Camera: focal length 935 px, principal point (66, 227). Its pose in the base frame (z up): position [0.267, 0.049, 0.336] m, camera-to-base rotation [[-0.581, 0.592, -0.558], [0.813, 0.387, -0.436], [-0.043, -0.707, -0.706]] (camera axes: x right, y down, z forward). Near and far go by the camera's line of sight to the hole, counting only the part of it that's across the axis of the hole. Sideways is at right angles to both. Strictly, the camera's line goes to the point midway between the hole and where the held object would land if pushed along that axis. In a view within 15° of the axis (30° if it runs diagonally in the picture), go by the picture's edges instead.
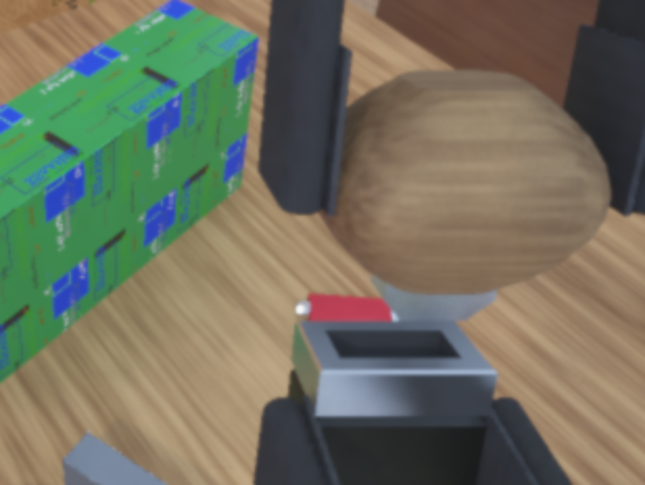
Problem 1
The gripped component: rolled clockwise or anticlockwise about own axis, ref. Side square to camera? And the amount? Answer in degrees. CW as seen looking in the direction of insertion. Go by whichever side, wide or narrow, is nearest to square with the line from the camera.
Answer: 23 degrees anticlockwise

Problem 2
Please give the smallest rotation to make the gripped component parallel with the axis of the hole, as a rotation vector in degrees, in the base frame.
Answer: [0, 0, 0]

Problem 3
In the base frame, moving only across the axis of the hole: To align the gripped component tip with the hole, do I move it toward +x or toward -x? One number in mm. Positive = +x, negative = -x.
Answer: 3

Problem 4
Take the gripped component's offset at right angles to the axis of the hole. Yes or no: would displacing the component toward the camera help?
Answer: Yes

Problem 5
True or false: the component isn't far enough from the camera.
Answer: False

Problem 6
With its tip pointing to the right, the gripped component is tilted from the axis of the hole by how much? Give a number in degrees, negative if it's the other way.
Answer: 0

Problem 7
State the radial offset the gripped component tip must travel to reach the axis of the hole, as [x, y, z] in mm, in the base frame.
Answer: [2.7, -3.5, 0.2]
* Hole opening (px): (391, 344)
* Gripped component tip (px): (427, 314)
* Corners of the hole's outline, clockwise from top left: (324, 330), (440, 330), (462, 358), (339, 358)
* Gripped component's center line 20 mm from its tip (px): (450, 175)
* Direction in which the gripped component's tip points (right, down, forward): [0.00, 0.93, 0.38]
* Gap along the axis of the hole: 5 mm
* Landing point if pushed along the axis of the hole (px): (422, 343)
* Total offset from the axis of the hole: 4 mm
